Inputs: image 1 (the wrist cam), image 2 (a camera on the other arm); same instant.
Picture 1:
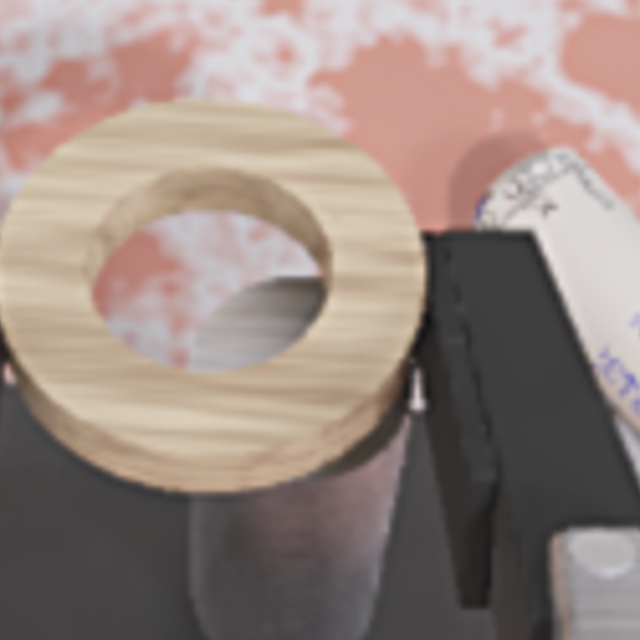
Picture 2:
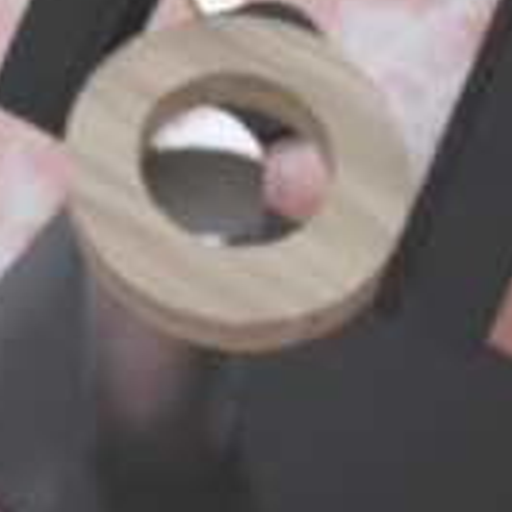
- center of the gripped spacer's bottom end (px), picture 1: (209, 308)
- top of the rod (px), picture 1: (300, 375)
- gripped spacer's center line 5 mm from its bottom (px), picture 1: (209, 277)
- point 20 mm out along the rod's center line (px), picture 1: (309, 273)
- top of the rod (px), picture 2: (177, 172)
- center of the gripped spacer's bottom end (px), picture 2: (233, 187)
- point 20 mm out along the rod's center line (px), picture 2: (186, 68)
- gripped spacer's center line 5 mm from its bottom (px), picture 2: (234, 164)
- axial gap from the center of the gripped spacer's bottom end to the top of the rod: 7.7 mm
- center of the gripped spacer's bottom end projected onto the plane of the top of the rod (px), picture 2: (228, 225)
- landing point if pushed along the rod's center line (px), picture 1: (209, 346)
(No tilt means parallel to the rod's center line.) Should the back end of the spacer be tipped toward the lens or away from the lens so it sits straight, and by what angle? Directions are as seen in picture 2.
Away from the lens, 5°
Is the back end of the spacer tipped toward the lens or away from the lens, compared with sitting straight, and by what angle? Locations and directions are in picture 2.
Toward the lens, 5°
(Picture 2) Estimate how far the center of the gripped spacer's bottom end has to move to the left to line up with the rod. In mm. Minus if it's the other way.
6.7
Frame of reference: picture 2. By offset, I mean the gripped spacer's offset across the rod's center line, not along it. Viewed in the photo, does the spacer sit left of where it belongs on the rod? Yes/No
No
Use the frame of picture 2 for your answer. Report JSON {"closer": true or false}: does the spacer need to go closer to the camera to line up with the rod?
{"closer": false}
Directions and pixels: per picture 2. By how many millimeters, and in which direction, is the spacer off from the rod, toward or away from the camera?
6.2 mm toward the camera
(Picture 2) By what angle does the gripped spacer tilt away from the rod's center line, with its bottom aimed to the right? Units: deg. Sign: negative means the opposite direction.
3
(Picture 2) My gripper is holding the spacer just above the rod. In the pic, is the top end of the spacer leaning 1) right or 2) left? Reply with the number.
2
